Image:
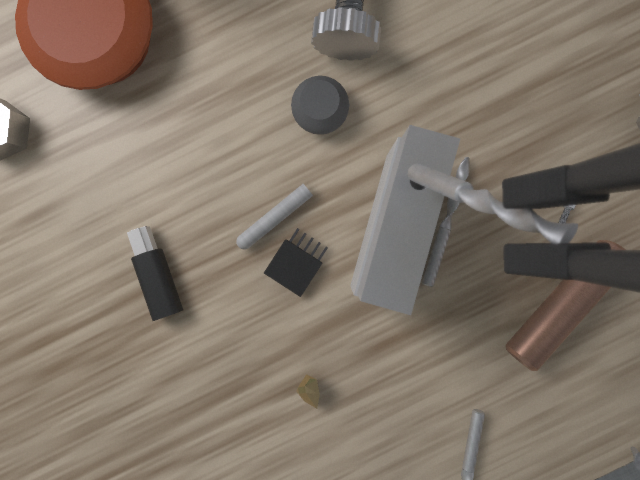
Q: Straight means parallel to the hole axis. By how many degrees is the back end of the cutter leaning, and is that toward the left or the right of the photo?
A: 18°, toward the right.
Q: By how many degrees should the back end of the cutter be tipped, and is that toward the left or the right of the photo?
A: 18°, toward the left.
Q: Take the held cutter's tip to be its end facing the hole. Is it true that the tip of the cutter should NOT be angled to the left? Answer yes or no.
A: yes
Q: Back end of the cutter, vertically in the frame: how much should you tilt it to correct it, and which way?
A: 20°, up
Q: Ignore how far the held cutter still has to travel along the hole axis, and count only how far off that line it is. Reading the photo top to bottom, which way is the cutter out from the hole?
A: Toward the top
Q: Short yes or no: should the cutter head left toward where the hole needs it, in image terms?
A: No
